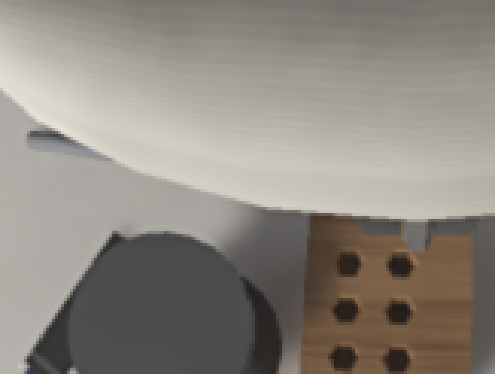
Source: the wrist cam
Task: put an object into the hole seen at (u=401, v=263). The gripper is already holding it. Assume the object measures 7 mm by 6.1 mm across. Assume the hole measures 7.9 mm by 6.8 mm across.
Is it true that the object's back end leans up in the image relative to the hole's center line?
no
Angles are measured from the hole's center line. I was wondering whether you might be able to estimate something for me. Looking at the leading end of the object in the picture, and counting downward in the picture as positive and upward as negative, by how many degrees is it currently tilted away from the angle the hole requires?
-6°
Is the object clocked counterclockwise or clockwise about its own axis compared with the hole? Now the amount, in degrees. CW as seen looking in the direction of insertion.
Can't tell exactly from this view: somewhere between 13 degrees clockwise and 17 degrees counterclockwise. I'd look again from closer, or from another side.
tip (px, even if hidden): [417, 240]
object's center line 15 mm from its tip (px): [417, 230]
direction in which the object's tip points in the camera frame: [0.00, 0.20, 0.98]
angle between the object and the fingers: 6 degrees
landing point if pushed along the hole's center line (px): [417, 270]
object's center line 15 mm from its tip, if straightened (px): [417, 223]
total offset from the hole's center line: 5.2 mm
